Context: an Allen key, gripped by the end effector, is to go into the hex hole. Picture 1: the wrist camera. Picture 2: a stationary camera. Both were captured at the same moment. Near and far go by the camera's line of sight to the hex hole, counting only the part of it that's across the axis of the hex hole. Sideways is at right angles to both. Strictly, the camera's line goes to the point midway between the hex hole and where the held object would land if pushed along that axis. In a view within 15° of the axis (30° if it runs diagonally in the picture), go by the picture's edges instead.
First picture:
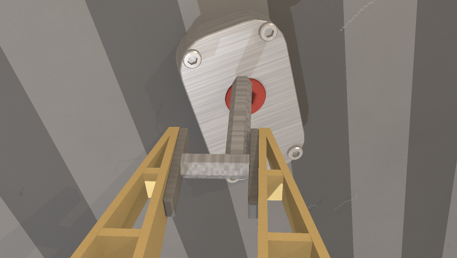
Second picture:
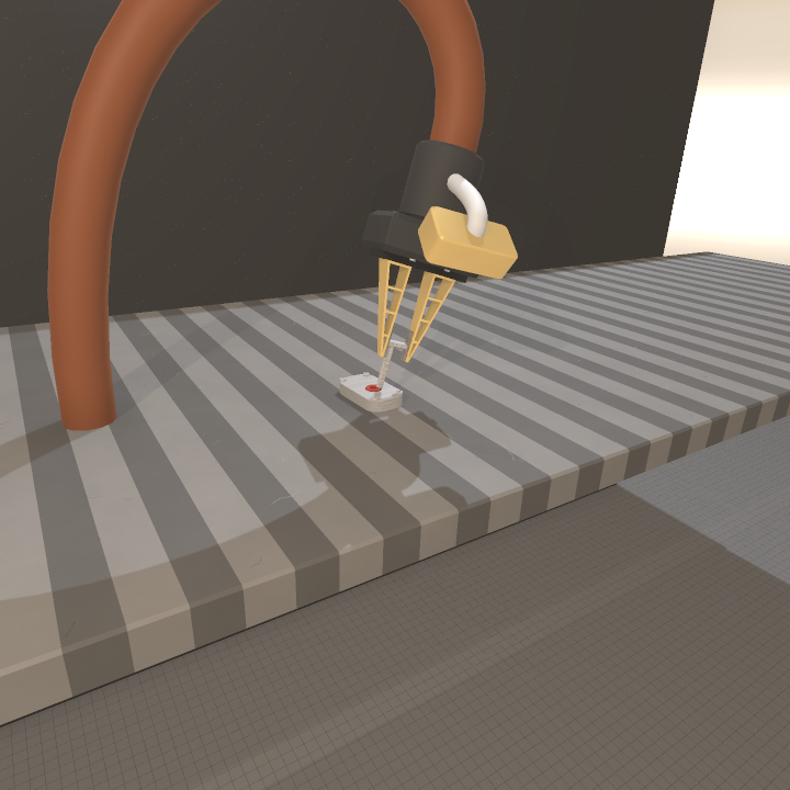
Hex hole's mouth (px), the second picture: (373, 387)
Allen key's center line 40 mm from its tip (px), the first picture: (236, 165)
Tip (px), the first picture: (242, 82)
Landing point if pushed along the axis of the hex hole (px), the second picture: (379, 390)
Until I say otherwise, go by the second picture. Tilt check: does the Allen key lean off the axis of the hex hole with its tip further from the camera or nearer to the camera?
Nearer
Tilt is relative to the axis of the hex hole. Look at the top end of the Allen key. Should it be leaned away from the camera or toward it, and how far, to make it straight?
Toward the camera, 11 degrees
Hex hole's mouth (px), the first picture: (246, 98)
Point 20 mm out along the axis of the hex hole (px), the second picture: (374, 366)
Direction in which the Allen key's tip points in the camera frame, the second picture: [-0.27, 0.94, 0.19]
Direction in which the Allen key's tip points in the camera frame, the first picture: [0.06, -0.63, 0.78]
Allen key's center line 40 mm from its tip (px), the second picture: (391, 343)
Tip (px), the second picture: (379, 387)
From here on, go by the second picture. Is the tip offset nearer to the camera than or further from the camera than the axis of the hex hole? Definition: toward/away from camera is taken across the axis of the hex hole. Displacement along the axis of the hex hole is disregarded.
Nearer
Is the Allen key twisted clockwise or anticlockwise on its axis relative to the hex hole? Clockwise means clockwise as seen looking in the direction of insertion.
Clockwise
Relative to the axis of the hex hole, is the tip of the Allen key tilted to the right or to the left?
Left
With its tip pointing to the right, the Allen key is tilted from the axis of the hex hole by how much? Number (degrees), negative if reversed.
-14
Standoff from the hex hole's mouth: 2.7 mm
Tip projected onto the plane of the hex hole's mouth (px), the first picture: (240, 79)
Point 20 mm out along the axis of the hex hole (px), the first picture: (263, 129)
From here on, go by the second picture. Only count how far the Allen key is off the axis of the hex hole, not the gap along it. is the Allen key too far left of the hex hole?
no
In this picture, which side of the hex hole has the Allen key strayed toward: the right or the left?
It has strayed toward the right.
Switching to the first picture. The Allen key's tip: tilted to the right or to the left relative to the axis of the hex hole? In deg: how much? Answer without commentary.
Right, 18°
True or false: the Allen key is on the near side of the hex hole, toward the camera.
True
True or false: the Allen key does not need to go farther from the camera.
False
